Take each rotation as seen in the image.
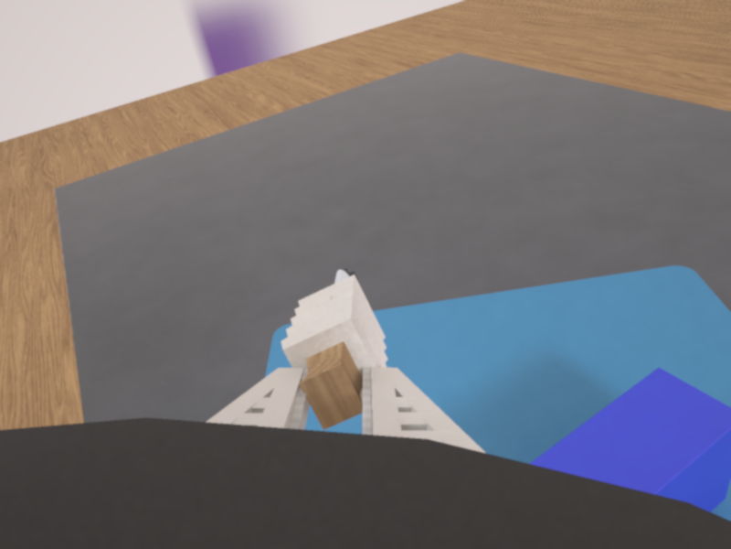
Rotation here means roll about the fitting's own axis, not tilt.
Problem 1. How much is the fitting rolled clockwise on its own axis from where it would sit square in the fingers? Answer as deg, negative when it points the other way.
-25
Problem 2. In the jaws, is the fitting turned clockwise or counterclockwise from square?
counterclockwise
